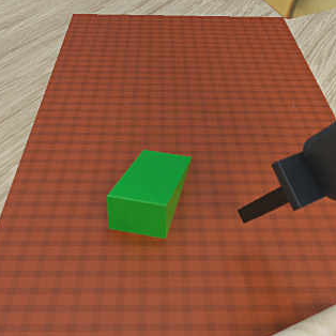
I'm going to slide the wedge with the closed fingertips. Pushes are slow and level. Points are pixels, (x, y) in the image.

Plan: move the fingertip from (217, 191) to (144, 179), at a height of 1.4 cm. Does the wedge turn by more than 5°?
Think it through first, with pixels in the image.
In the image, it goes mostly left.
The center of mass is at (149, 191).
The push's line passes above the center of mass.
Pushing left, above the center of mass, turns it counterclockwise.
Answer: Yes
